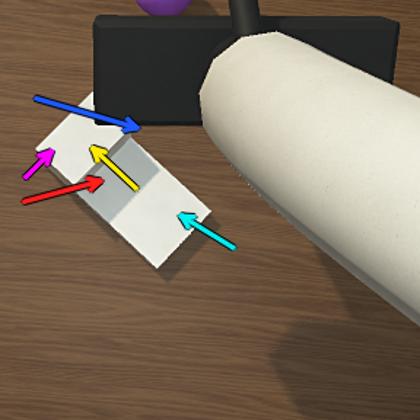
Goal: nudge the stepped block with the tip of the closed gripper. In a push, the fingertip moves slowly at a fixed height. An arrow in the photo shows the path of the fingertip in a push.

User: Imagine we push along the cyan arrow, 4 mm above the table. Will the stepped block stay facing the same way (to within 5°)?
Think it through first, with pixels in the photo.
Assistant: The push goes from [233, 247] to [181, 215].
In the photo, it goes mostly left.
The center of mass is at [106, 166].
The push's line passes through the center of mass.
Pushing left, through the center of mass, slides it with almost no turn.
Answer: Yes
